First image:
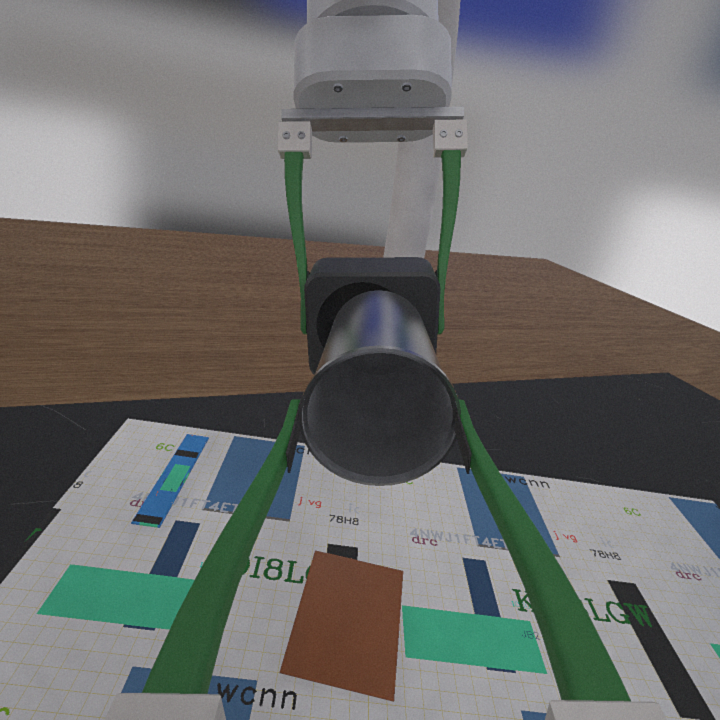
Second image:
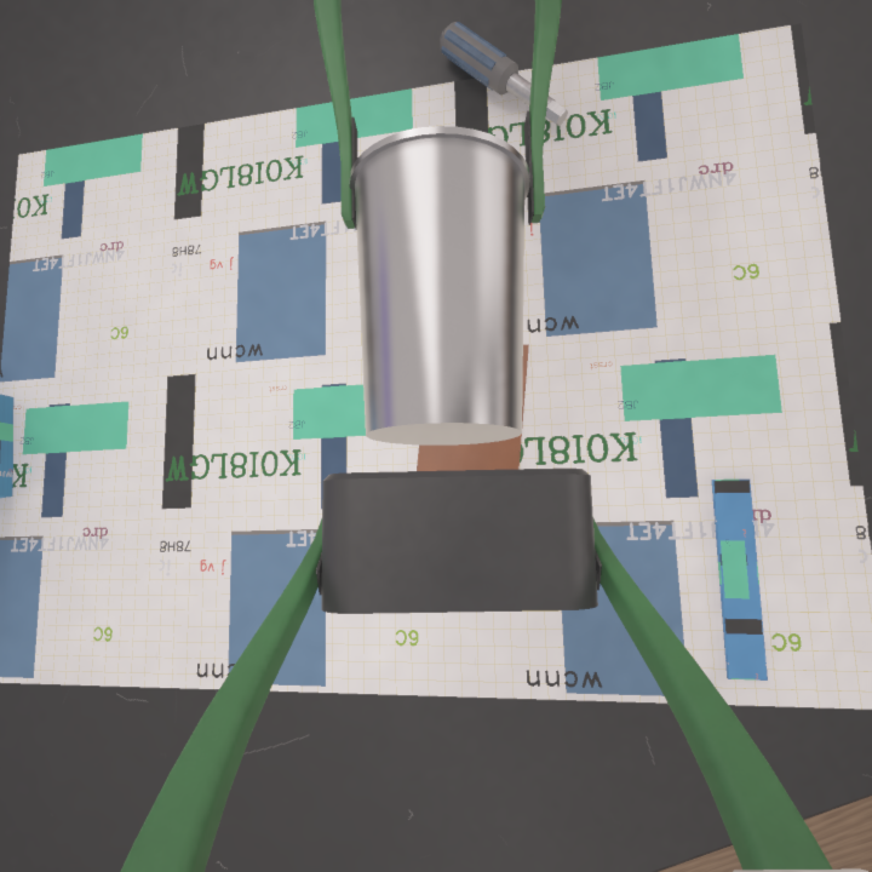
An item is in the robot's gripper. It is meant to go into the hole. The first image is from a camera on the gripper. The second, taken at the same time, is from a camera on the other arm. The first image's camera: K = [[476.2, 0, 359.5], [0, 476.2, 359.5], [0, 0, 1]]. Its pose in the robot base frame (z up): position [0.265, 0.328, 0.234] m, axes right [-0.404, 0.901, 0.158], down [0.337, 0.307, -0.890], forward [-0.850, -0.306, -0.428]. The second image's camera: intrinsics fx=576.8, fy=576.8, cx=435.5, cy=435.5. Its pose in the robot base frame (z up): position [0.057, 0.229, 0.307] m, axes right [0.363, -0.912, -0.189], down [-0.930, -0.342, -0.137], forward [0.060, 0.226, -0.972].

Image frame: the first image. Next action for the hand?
Shift the item 7.5 mm left. Then push it straight in.
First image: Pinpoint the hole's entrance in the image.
(362, 327)
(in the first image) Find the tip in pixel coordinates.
(378, 334)
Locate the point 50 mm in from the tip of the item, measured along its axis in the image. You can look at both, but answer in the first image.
(378, 385)
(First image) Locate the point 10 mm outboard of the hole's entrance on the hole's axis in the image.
(362, 334)
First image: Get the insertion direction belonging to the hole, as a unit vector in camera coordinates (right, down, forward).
[0.02, -0.43, 0.90]
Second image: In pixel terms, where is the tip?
(443, 435)
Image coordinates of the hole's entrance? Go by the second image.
(471, 477)
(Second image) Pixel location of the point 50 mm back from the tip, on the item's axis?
(441, 265)
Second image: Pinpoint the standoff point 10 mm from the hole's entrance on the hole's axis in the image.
(470, 441)
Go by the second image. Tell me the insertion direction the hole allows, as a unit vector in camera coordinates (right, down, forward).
[0.02, 0.99, -0.14]
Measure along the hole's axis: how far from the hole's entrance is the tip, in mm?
11.8 mm
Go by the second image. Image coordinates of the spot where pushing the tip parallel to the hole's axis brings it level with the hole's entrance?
(444, 477)
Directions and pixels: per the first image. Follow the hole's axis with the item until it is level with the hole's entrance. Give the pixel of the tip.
(377, 325)
